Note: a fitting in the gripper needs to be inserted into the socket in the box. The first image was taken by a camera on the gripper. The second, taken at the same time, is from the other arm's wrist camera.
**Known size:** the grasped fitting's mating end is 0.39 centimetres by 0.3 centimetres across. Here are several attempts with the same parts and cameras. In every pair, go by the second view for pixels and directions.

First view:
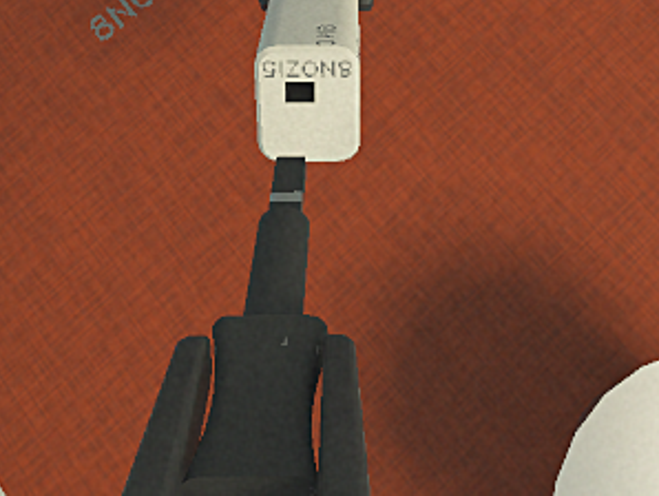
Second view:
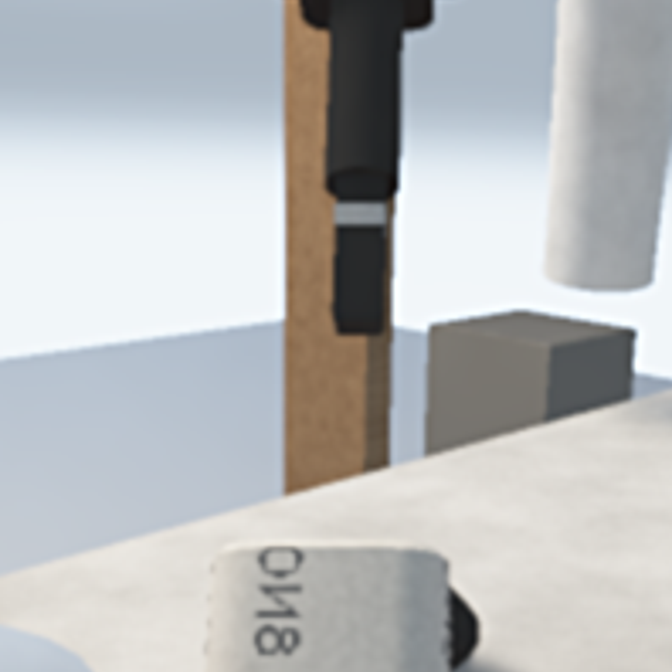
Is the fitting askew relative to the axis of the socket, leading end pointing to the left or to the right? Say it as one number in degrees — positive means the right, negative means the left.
0
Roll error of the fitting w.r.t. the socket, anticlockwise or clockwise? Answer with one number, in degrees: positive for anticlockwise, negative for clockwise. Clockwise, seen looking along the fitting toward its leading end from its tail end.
0
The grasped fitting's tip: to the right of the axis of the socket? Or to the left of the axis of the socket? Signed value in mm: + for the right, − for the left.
0.0
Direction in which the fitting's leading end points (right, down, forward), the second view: [0.00, 0.95, -0.32]

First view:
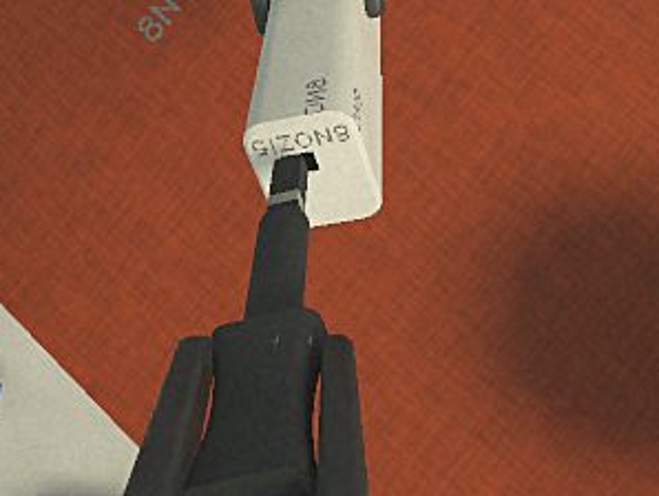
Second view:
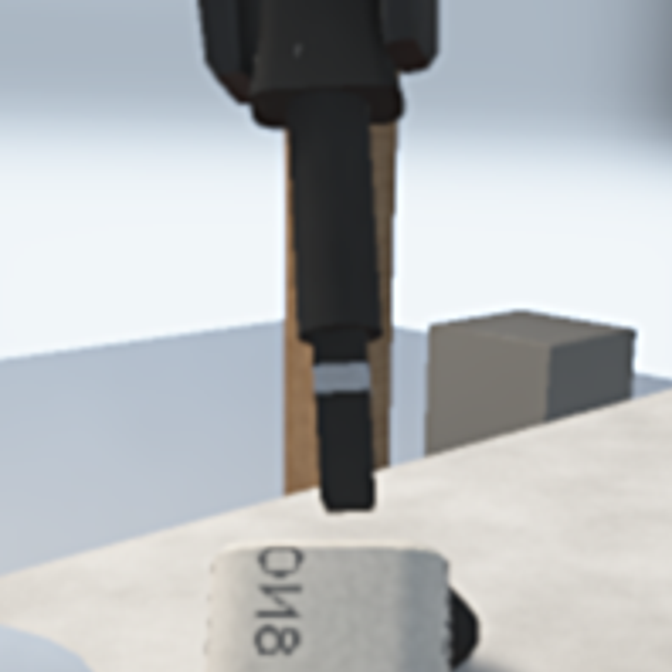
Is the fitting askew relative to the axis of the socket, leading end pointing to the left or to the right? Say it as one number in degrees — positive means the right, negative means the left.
5
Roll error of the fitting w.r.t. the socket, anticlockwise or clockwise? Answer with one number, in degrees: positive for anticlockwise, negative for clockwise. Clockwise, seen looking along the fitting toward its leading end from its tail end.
1
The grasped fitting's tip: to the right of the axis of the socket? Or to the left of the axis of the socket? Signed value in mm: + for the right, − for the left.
-0.3
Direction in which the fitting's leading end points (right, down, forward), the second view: [0.07, 0.98, -0.17]
